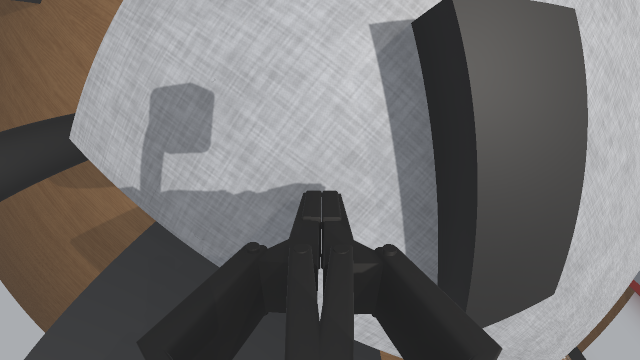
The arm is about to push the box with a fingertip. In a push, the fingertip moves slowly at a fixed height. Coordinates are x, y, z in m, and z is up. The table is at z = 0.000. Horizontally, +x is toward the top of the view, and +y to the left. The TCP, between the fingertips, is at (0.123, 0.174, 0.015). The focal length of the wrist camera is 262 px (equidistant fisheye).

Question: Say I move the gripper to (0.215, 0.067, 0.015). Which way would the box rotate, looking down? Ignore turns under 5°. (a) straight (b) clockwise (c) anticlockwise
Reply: b
